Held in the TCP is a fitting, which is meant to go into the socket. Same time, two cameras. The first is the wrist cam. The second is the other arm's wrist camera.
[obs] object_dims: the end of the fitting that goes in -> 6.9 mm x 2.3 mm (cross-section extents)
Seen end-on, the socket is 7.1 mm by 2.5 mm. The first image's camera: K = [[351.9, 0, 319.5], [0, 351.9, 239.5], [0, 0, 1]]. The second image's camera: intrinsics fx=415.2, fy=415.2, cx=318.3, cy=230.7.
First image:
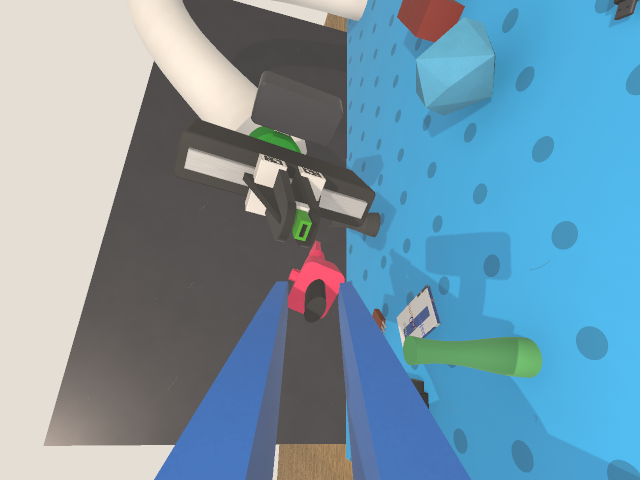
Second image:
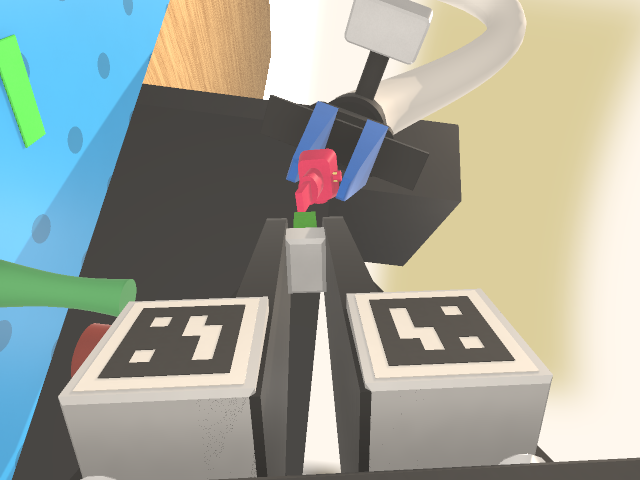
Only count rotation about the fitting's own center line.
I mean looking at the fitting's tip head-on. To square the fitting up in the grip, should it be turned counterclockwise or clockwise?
Clockwise

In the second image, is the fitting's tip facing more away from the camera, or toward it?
Toward

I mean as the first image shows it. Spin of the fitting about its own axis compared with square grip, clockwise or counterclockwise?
Clockwise
